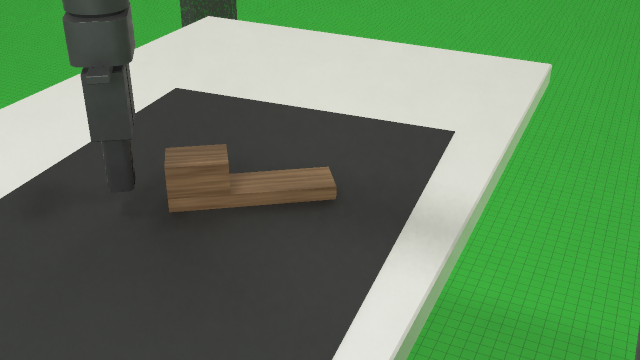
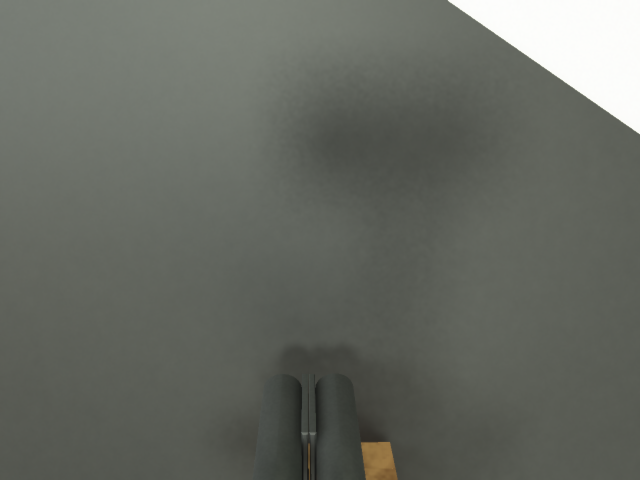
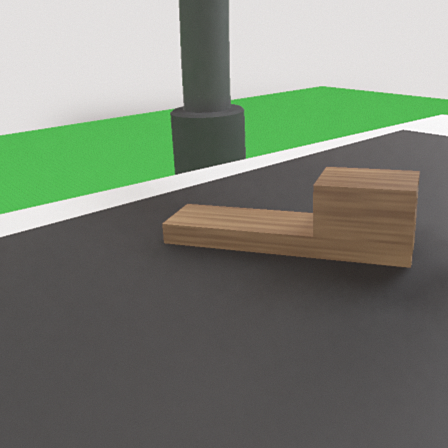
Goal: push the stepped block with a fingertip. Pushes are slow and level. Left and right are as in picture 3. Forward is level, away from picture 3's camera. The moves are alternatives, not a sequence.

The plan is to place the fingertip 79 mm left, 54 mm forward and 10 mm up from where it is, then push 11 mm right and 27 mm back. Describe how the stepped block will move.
It slides, and turns clockwise by about 15° (seen from above).

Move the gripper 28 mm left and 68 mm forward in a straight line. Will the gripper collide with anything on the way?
No

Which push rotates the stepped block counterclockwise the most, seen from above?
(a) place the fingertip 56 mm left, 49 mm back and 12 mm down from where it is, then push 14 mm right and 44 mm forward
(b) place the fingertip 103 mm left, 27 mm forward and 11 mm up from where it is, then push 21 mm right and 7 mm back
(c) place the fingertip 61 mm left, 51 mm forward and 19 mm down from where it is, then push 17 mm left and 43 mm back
(a)

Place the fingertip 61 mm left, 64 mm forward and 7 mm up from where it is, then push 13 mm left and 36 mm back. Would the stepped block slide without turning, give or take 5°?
No

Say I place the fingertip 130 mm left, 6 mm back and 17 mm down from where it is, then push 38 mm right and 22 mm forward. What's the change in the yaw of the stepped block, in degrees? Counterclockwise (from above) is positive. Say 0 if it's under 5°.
-11

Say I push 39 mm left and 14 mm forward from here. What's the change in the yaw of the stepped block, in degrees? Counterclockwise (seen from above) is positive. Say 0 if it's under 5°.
0

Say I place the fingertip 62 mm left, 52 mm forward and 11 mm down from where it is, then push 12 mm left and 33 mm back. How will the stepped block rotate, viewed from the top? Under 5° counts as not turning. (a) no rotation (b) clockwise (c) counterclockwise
b

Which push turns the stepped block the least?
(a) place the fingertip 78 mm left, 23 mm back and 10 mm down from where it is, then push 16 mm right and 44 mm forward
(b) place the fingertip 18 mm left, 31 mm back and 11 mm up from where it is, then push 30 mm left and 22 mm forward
(b)
